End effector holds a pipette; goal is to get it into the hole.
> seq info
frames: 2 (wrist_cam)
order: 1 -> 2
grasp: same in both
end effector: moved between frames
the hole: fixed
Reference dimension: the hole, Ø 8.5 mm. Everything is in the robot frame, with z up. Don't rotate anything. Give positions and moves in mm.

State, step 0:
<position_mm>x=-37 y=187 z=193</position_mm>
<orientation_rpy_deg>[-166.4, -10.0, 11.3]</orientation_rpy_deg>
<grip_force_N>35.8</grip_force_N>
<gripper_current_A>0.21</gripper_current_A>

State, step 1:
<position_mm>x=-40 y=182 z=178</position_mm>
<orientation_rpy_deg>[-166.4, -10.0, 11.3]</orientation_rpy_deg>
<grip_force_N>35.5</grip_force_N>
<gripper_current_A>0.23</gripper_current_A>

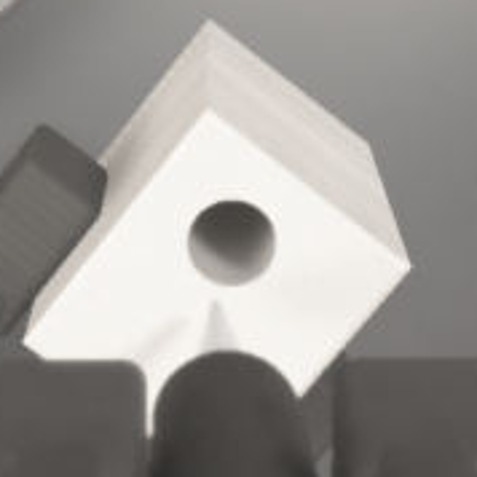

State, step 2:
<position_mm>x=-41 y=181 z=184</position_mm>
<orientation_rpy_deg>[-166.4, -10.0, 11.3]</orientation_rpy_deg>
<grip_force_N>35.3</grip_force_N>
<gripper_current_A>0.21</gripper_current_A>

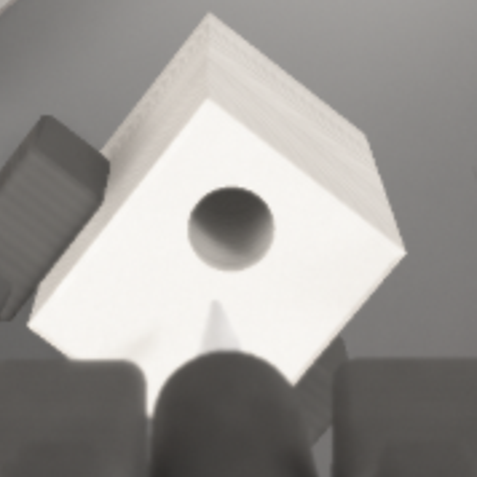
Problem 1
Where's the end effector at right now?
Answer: x=-41 y=181 z=184
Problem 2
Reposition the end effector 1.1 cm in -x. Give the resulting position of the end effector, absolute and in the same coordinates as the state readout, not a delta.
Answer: x=-52 y=181 z=184
